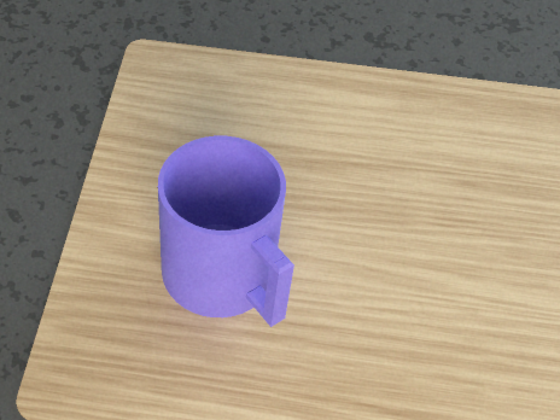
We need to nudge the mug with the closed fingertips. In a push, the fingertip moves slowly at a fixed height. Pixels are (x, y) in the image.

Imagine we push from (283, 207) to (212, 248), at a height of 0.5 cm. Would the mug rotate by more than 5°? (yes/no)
yes
